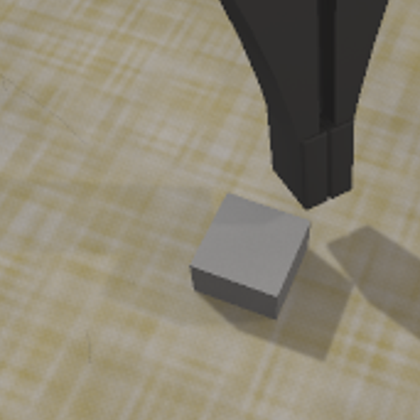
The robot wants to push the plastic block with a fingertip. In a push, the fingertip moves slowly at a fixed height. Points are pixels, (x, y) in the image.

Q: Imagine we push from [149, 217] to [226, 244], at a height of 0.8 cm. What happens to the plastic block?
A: It slides along with almost no turn.

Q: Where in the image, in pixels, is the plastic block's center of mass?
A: [251, 256]

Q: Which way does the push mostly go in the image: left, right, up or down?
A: right
